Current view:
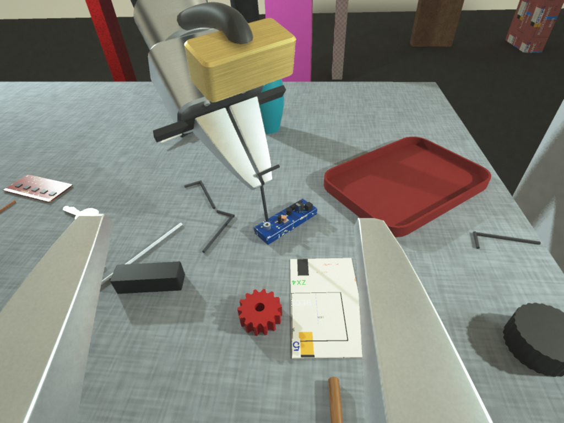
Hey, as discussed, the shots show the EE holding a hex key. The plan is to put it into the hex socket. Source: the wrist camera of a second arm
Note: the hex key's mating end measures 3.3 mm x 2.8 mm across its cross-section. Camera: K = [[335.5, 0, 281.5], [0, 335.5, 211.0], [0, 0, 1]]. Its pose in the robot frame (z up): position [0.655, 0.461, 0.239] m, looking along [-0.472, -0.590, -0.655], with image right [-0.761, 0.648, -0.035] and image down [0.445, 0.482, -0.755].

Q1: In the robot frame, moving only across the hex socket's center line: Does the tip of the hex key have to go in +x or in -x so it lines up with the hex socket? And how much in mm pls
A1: +x, 0.5 mm
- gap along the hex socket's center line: 4.6 mm

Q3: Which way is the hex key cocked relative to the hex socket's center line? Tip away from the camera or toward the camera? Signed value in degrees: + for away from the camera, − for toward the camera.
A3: 2
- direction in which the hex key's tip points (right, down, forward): [0.08, 0.73, 0.68]

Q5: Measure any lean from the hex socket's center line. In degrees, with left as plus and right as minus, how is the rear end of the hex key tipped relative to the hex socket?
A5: +3°

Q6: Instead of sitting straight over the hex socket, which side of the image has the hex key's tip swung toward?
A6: Right
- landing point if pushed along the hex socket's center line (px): (267, 224)

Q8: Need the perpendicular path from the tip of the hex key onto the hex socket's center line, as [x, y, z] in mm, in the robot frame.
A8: [0.5, -0.1, 0.0]
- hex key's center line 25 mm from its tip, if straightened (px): (265, 200)

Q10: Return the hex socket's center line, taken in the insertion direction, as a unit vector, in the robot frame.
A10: [0.00, 0.00, -1.00]
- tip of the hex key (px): (267, 220)
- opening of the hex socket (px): (266, 224)

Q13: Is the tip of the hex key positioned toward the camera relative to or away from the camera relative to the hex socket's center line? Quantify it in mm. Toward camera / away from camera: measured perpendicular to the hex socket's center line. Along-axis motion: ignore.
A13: away, 0.2 mm
